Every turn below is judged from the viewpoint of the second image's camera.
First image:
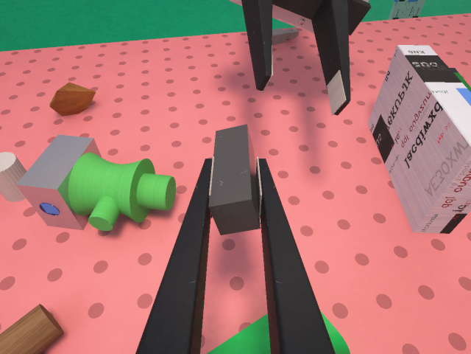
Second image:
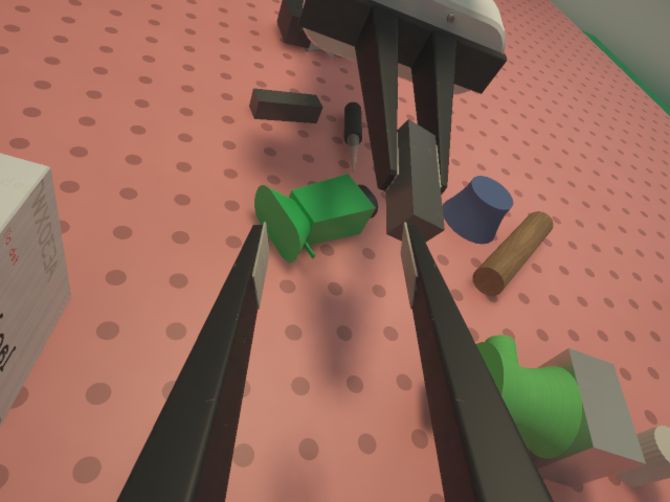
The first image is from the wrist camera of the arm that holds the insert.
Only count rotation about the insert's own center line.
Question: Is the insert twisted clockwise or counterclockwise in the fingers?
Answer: Clockwise
